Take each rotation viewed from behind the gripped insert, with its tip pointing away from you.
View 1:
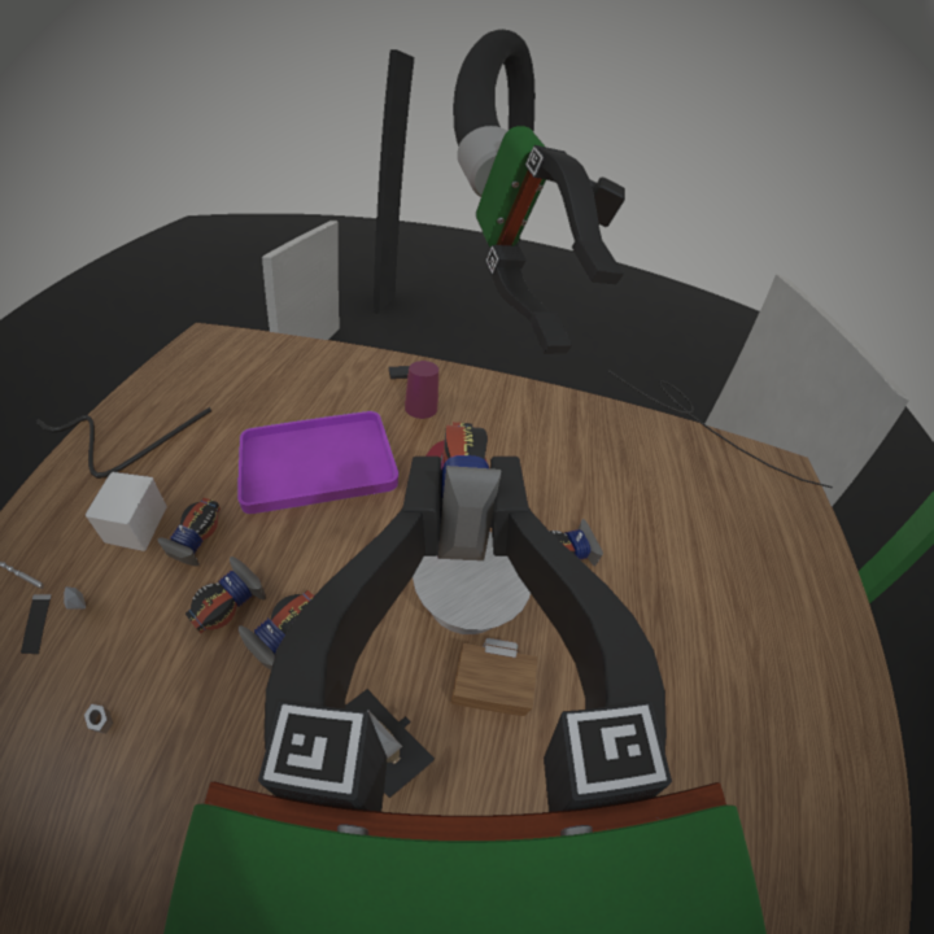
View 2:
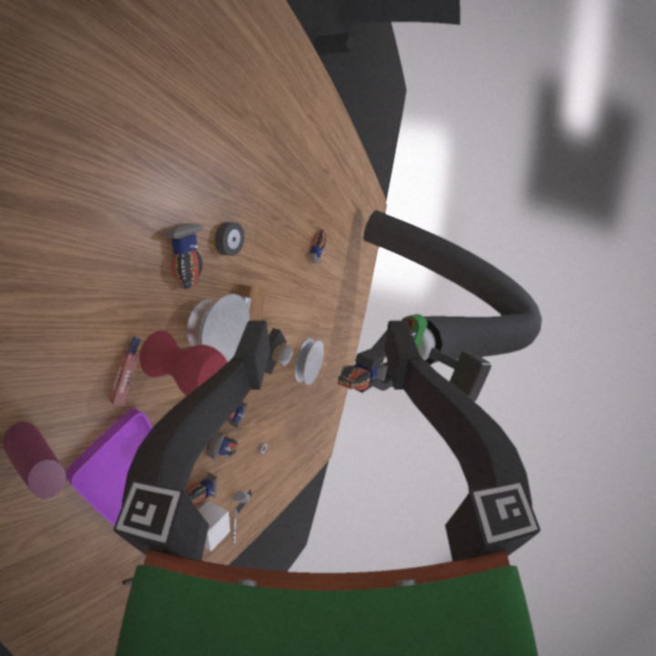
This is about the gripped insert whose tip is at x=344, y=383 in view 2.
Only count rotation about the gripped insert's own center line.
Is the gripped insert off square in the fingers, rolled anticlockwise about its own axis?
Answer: No

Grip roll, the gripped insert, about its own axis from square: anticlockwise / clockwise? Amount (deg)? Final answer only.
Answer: 7° clockwise
